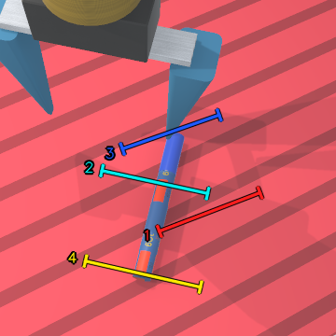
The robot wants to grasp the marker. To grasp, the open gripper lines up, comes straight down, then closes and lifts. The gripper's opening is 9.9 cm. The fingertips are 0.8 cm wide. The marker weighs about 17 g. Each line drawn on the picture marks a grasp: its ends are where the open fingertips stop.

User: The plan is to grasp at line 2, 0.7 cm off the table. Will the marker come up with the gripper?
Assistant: Yes
